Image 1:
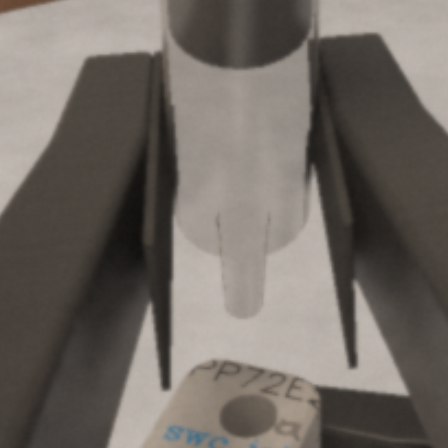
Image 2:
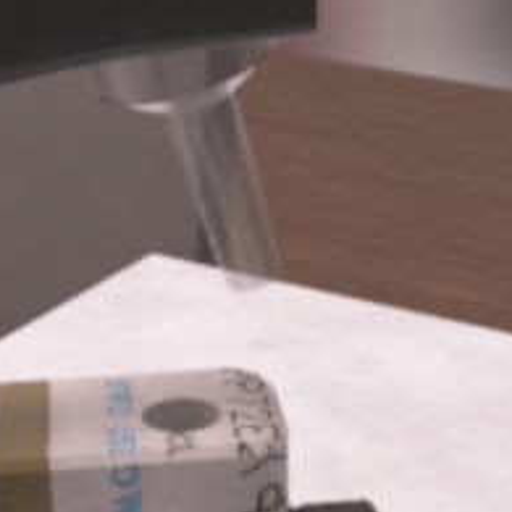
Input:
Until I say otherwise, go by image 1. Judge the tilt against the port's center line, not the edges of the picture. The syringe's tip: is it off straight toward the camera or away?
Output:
Away, by 17°.
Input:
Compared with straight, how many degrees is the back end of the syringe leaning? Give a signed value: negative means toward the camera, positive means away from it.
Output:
-17°
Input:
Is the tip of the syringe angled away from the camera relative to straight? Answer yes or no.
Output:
yes
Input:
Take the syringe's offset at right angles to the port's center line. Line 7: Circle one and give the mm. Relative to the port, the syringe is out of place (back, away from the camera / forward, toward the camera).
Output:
Back, away from the camera, 7.3 mm
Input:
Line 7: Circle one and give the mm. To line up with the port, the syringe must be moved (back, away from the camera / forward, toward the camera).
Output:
Forward, toward the camera, 7.3 mm
